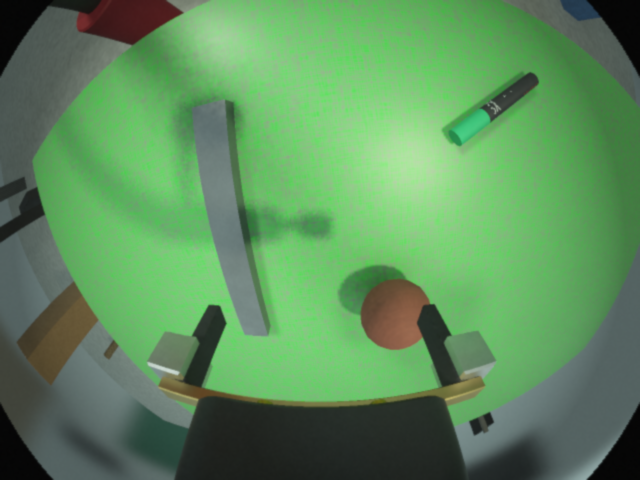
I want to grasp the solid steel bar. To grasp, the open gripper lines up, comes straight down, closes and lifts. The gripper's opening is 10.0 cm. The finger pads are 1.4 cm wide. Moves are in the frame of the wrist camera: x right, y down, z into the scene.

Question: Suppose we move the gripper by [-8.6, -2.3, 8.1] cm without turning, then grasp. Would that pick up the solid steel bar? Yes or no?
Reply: No

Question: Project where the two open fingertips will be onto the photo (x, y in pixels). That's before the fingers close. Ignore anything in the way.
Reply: [178, 255] and [277, 257]

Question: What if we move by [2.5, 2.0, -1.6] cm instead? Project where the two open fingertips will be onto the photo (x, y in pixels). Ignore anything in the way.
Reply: [266, 367] and [467, 351]

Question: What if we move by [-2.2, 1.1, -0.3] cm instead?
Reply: [189, 329] and [378, 338]

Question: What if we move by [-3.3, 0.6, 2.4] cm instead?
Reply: [196, 306] and [349, 314]

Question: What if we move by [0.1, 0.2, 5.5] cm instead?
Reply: [254, 293] and [388, 292]
